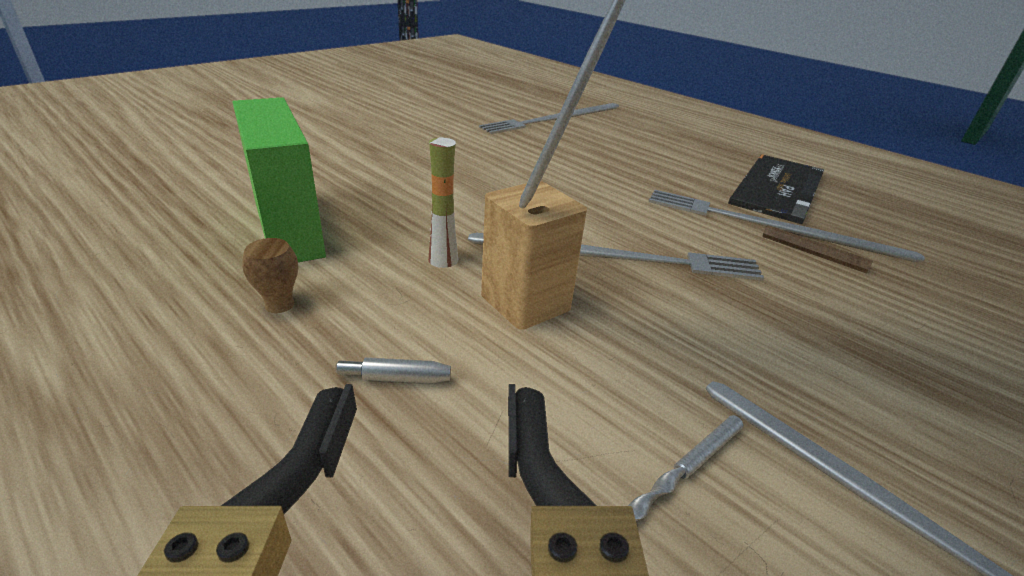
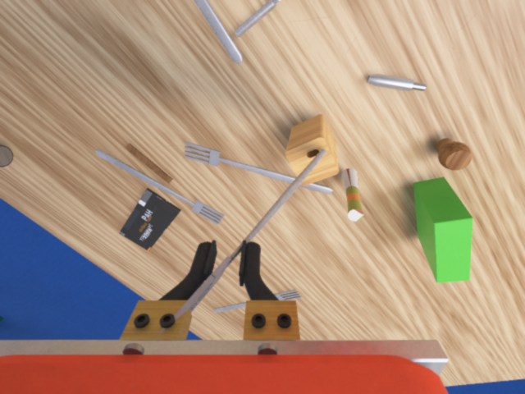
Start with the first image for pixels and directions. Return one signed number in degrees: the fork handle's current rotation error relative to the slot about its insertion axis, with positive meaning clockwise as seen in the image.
-36
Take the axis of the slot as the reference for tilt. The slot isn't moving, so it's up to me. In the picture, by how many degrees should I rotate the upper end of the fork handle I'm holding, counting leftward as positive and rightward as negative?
19°
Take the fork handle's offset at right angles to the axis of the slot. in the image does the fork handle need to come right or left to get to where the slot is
right
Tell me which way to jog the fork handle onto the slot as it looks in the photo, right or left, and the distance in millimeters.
Right, 6.8 millimeters
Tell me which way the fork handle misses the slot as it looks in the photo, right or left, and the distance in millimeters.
Left, 6.8 millimeters
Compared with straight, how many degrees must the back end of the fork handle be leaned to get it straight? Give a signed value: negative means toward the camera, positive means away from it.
-3°
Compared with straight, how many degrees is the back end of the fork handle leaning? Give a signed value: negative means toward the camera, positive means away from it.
+3°
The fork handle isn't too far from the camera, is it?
No, it isn't.
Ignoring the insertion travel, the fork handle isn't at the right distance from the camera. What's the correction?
Move it farther from the camera.
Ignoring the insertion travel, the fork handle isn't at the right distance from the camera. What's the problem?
It's too close to the camera.
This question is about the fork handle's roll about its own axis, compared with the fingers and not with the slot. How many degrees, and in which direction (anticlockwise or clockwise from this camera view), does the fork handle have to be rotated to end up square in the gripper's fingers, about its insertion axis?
24°, anticlockwise
